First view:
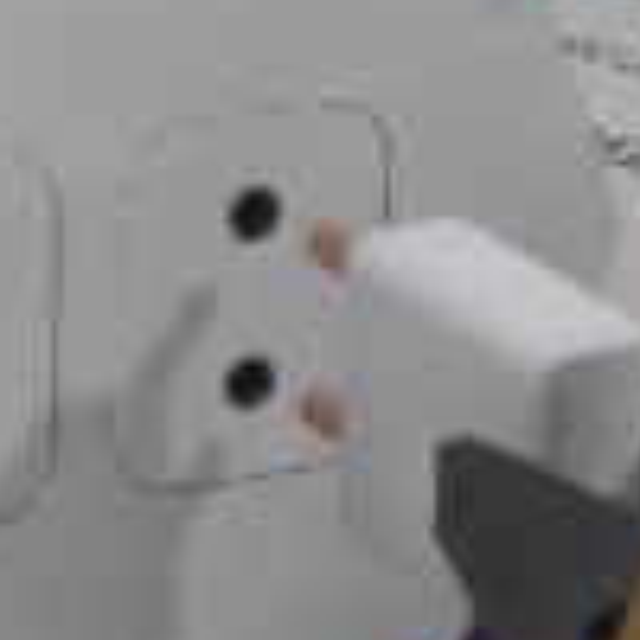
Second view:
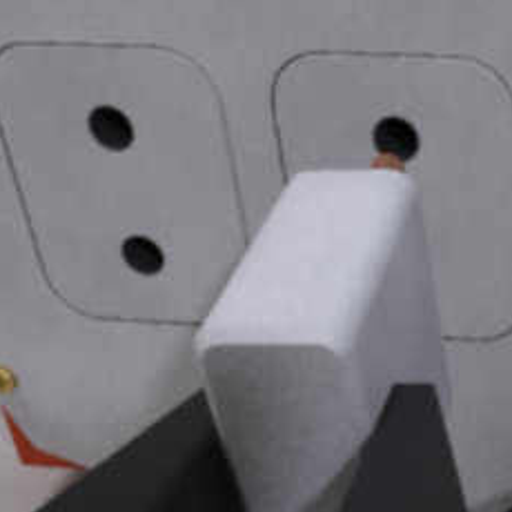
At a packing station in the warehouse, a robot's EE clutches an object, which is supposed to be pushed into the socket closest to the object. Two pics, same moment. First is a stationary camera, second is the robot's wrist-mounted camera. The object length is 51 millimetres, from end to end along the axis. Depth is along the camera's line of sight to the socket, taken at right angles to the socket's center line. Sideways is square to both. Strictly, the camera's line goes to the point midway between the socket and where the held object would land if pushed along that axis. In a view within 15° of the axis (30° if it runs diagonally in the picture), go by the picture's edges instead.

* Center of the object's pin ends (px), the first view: (314,322)
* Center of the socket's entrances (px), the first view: (252,299)
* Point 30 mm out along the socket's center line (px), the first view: (394,384)
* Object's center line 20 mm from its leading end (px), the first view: (419,387)
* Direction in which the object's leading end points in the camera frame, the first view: [-0.54, -0.39, 0.75]
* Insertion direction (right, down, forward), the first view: [-0.49, -0.35, 0.80]
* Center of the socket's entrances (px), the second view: (403,206)
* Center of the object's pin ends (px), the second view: (400,235)
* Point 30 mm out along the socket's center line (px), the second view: (339,308)
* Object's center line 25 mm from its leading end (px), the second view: (359,337)
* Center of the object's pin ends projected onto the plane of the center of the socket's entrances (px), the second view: (418,206)
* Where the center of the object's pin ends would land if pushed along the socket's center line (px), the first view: (270,295)
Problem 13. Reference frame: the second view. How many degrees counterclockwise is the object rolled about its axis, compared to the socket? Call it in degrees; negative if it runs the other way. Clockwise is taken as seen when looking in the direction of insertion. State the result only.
2.4
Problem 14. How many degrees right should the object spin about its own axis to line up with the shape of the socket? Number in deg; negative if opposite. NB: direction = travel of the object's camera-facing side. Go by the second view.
2.4
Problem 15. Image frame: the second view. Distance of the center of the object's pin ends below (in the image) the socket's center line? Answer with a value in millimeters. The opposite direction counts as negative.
0
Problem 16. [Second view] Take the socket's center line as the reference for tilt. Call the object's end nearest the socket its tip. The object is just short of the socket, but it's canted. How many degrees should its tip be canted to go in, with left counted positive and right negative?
-3.4°
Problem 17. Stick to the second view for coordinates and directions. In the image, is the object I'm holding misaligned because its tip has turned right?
No
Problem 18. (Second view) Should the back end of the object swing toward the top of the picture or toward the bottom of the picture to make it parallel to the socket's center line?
Up
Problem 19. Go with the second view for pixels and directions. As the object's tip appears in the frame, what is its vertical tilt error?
Tip tilted up
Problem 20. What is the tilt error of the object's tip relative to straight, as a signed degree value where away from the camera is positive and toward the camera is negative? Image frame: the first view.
-4.6°
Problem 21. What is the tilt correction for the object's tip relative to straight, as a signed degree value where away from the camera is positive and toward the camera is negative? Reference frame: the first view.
+4.6°
